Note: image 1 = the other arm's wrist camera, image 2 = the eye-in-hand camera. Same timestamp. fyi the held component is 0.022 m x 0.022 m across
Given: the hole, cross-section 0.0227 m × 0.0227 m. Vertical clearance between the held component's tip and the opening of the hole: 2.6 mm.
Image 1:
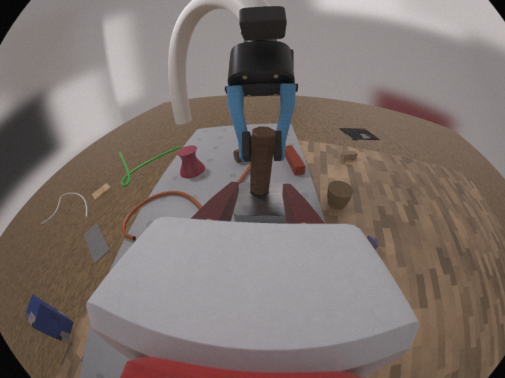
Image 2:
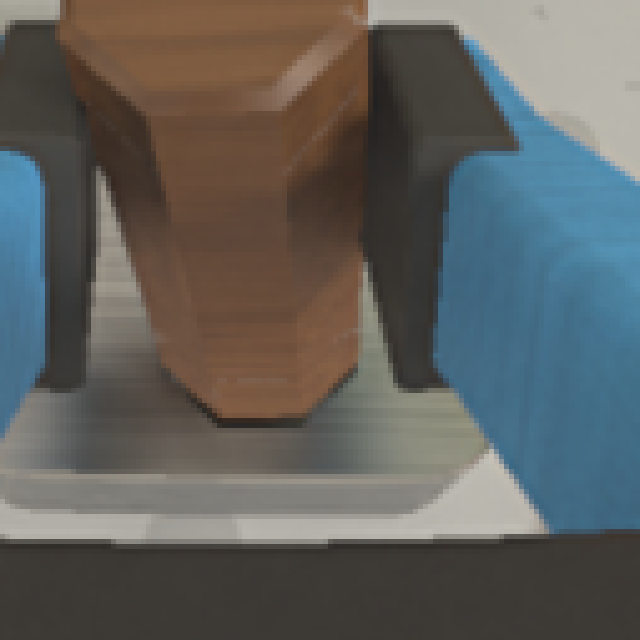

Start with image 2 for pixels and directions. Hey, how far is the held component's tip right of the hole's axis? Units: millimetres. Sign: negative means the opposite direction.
+0.1
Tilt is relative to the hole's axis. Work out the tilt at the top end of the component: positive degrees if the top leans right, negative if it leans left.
-7°
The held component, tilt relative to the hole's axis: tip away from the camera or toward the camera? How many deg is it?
3° toward
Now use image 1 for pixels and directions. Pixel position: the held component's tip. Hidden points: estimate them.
(259, 188)
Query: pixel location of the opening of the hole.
(259, 190)
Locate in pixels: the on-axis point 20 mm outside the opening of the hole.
(258, 177)
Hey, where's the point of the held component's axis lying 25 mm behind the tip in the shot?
(260, 172)
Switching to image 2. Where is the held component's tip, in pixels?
(261, 328)
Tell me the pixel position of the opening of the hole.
(259, 332)
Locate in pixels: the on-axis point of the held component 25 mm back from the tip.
(249, 245)
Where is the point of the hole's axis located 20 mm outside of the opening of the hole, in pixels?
(271, 283)
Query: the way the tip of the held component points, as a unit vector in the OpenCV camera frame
[0.11, 0.53, 0.84]
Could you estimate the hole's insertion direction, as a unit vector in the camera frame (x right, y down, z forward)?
[0.01, 0.46, 0.89]
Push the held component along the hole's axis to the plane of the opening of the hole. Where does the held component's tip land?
(259, 334)
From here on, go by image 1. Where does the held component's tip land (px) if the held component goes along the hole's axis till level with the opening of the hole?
(259, 190)
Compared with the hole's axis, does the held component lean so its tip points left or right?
Left
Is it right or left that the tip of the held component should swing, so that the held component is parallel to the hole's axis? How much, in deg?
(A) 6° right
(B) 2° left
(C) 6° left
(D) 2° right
A
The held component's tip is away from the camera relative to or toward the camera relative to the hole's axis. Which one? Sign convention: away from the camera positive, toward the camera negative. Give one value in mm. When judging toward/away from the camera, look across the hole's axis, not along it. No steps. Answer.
+0.3
